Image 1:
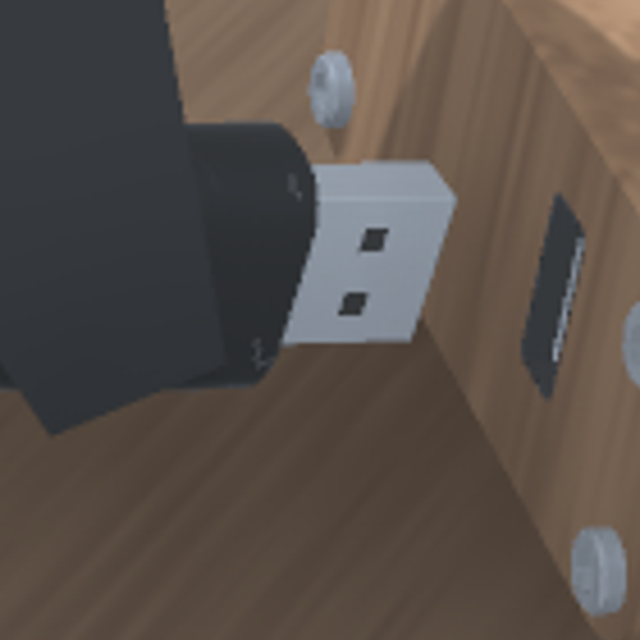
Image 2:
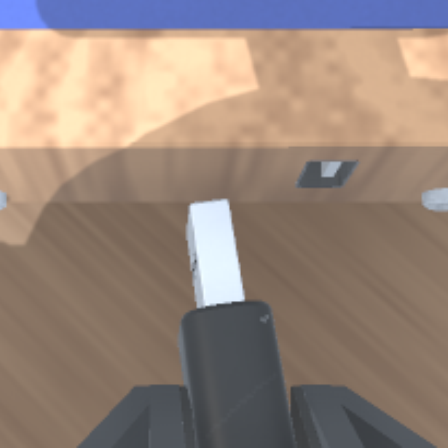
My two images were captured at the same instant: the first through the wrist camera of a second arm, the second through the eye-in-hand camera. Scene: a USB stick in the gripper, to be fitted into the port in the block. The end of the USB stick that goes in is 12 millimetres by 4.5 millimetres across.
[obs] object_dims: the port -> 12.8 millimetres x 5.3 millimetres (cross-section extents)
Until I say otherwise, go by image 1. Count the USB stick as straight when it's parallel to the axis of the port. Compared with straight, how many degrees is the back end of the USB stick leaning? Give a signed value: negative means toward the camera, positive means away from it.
-9°
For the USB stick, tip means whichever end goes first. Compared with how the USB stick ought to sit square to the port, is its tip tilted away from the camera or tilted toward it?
Away from the camera
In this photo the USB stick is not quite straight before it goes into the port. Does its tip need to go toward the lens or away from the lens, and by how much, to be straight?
Toward the lens, 9°
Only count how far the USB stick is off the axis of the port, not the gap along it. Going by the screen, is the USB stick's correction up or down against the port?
The correction is down on the screen.
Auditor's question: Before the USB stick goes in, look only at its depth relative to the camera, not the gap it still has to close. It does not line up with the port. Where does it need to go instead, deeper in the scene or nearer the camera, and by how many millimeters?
Nearer the camera, 14.5 mm
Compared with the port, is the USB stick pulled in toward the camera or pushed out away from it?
Pushed out
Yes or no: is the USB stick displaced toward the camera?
No
